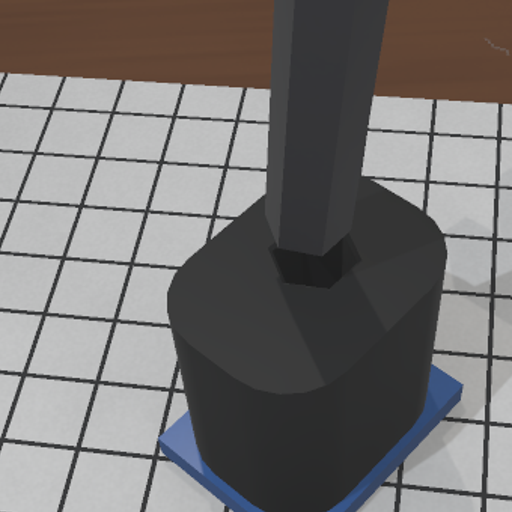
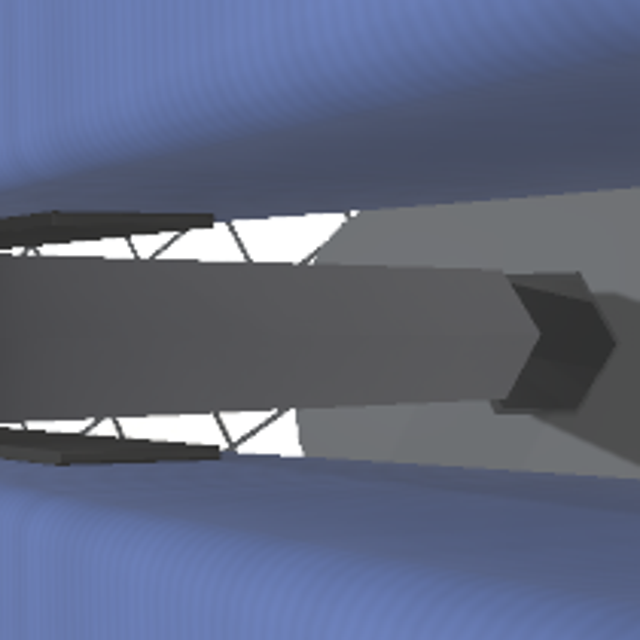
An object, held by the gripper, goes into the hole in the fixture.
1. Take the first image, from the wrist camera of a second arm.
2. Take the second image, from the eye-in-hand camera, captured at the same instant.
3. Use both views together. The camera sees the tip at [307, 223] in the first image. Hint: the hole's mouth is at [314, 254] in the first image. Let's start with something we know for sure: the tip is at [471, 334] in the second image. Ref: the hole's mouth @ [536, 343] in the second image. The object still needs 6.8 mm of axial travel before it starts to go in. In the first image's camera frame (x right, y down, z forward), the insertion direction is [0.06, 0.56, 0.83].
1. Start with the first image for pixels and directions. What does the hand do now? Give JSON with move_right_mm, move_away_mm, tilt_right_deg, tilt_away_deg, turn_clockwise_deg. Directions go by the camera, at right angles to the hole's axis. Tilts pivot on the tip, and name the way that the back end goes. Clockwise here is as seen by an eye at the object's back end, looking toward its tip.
{"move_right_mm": 0.8, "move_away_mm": 0.9, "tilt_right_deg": -5, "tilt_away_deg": 4, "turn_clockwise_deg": 0}

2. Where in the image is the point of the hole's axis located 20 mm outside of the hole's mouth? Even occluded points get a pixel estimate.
[312, 136]

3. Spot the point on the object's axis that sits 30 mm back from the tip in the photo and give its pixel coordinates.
[327, 29]

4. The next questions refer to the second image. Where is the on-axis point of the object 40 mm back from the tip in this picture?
[97, 337]

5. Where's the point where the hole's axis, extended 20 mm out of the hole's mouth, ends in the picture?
[381, 313]

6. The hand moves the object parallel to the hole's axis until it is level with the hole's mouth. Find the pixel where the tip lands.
[520, 344]

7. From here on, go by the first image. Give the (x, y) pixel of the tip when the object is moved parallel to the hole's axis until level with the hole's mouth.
[308, 260]

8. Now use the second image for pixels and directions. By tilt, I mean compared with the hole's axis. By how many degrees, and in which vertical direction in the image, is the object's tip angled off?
6° up

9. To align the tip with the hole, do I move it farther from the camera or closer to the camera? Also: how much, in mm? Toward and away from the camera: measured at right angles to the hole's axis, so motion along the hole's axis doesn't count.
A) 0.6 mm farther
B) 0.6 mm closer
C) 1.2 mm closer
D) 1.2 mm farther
C

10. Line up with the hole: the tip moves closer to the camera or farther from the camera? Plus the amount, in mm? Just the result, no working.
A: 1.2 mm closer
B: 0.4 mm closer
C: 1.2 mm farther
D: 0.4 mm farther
A
